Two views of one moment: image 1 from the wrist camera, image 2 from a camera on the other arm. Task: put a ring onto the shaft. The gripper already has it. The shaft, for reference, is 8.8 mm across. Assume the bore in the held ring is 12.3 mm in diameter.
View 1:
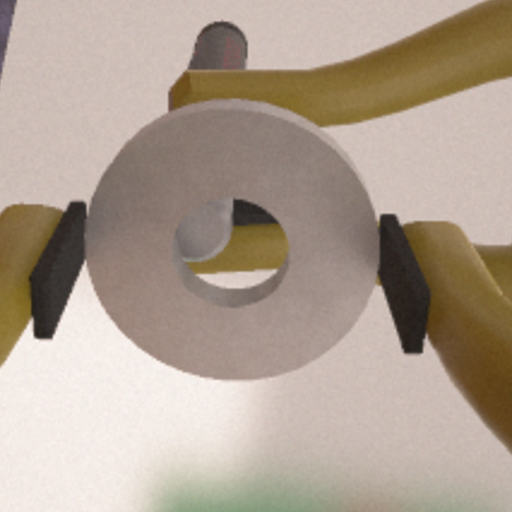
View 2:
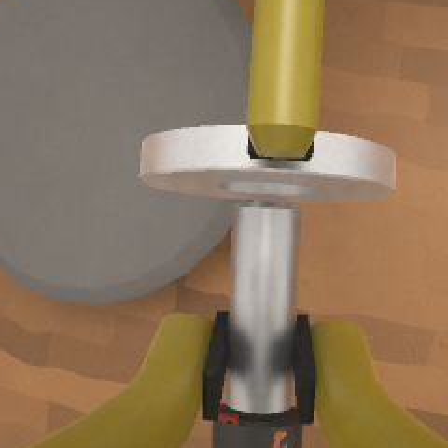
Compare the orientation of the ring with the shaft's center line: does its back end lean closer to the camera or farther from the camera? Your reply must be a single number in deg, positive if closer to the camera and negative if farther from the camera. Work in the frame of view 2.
-3

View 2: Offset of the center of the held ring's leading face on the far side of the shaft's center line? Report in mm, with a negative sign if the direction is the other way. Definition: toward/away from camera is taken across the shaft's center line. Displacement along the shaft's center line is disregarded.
-4.6

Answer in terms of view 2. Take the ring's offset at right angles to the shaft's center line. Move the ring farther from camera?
Yes

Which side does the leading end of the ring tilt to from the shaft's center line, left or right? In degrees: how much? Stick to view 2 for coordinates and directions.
0°
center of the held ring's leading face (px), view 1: (233, 237)
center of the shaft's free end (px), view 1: (191, 229)
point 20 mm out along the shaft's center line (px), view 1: (178, 314)
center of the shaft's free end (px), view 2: (267, 202)
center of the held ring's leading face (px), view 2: (266, 188)
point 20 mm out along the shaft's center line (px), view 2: (276, 51)
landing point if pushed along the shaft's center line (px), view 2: (266, 200)
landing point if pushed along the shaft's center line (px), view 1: (233, 232)

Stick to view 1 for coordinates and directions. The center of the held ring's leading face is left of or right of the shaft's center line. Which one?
right

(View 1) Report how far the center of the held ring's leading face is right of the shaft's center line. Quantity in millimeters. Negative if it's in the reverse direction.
4.6
